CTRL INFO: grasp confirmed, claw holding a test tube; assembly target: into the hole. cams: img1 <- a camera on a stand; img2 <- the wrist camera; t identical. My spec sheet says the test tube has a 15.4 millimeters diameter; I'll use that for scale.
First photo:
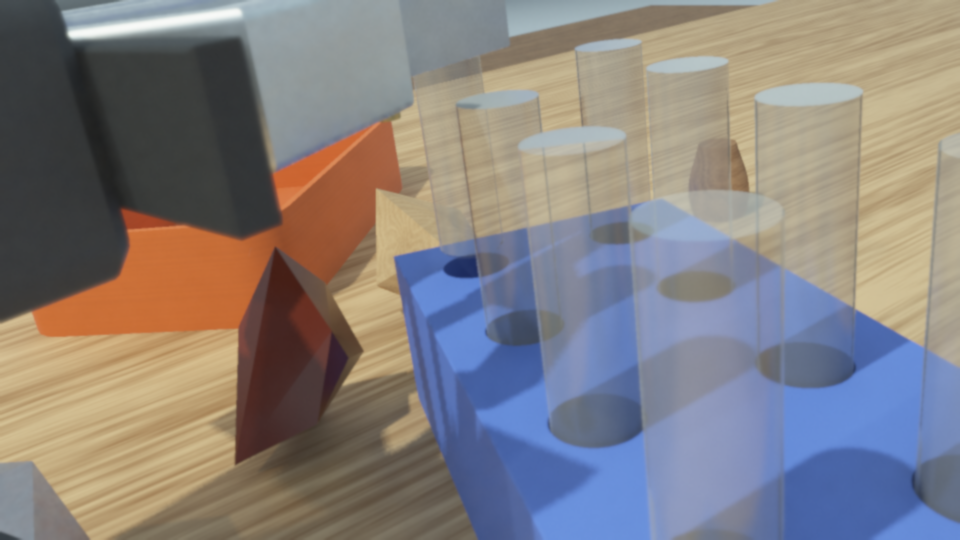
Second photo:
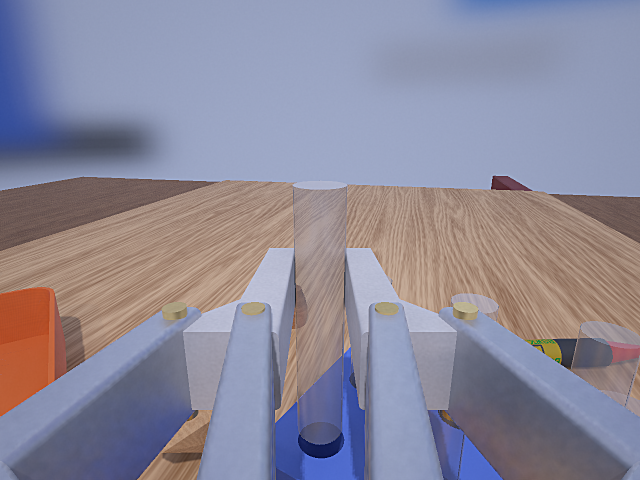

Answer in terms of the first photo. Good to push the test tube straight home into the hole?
Yes. It's lined up and straight, so guide it straight in.
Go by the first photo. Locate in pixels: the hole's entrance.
[476, 265]
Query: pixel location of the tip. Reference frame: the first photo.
[472, 247]
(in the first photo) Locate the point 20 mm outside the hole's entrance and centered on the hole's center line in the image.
[465, 186]
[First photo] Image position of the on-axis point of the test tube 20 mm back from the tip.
[460, 168]
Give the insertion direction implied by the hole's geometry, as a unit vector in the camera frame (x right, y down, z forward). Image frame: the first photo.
[0.13, 0.92, 0.37]
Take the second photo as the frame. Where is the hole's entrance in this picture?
[321, 439]
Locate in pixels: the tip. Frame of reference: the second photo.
[320, 428]
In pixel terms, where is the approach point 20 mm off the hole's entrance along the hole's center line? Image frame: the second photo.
[321, 391]
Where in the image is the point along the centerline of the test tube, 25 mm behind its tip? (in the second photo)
[320, 366]
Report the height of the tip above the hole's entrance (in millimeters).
4.5
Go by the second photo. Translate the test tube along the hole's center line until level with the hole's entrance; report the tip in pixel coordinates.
[320, 439]
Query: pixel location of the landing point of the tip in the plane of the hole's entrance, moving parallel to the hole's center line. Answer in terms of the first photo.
[474, 264]
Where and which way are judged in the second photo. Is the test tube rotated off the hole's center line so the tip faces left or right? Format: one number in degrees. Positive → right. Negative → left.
0
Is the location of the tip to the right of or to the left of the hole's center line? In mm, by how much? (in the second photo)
0.4 mm left
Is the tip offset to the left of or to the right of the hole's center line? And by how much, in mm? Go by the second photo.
0.4 mm left
